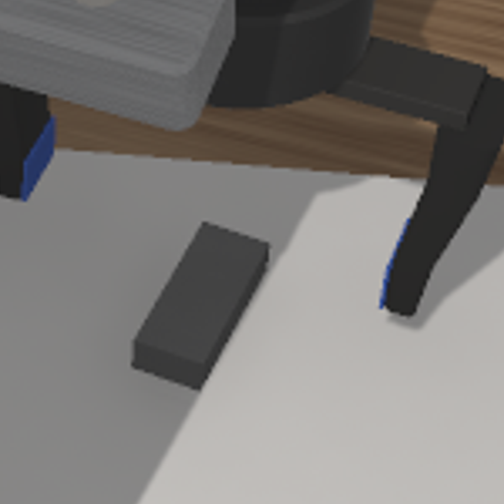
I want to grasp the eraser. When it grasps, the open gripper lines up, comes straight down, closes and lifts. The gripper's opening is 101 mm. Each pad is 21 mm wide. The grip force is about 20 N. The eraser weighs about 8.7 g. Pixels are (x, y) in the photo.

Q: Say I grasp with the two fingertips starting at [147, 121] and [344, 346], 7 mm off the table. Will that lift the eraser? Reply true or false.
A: false
